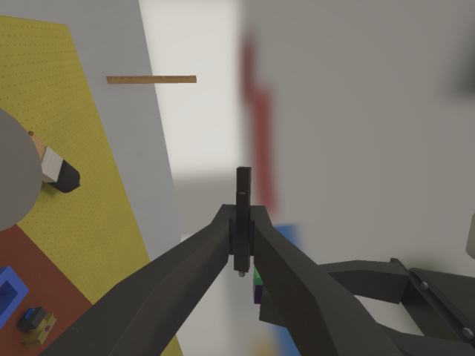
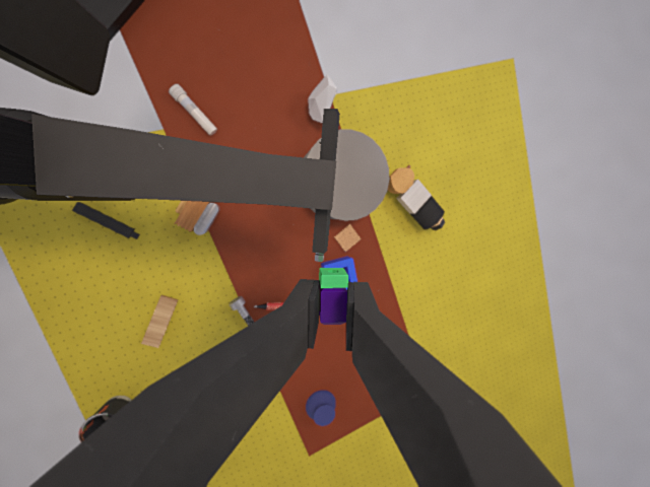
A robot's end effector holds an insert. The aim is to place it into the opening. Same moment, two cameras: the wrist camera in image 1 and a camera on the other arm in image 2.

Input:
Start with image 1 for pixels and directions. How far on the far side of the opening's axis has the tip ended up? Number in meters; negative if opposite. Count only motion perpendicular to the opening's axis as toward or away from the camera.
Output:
-0.0071
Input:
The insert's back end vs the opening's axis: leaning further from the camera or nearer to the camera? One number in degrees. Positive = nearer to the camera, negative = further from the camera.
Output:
-3.8
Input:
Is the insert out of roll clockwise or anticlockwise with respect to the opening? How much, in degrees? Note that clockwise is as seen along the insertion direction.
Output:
Unclear from this view: probably between 43.0° clockwise and 9.0° clockwise. I'd look again from closer, or from another side.
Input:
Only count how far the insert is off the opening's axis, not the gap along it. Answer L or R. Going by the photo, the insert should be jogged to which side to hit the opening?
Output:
R
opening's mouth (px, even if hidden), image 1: (263, 271)
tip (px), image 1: (241, 275)
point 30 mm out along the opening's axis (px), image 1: (266, 233)
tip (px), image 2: (319, 260)
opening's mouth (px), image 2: (333, 271)
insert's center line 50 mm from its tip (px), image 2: (327, 160)
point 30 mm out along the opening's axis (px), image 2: (334, 205)
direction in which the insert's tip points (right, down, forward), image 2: [-0.09, 0.99, 0.15]
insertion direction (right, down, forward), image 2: [-0.02, 0.99, 0.16]
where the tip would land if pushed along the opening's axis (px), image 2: (319, 263)
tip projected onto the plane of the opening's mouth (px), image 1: (241, 276)
